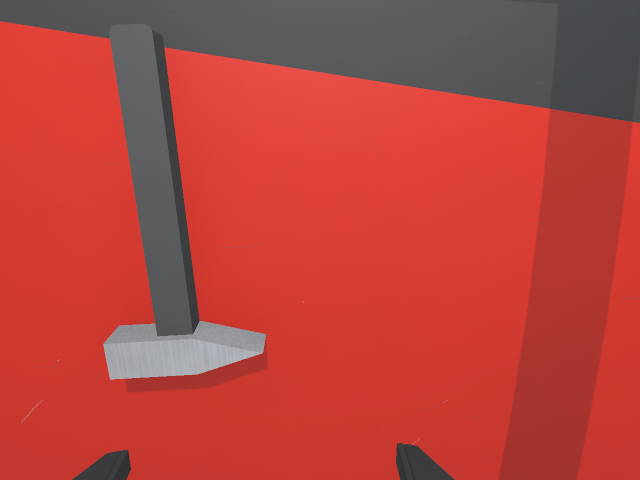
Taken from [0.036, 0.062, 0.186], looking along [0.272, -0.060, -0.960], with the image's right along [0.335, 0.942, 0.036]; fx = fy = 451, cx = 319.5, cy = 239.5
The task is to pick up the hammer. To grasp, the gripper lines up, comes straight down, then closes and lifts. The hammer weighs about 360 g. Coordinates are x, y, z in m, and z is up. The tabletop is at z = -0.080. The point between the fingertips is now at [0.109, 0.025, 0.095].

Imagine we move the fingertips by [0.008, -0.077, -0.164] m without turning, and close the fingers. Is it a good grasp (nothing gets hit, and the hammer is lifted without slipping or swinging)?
Yes.

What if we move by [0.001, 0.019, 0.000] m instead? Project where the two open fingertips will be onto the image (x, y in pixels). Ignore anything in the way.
[205, 437] and [471, 431]
